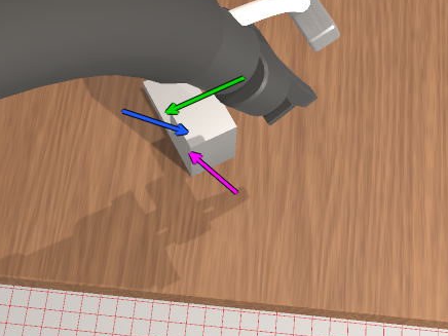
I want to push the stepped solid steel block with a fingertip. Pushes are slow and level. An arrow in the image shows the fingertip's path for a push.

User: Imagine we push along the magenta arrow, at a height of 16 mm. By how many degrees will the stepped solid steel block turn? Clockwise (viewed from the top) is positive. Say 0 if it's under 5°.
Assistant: 20
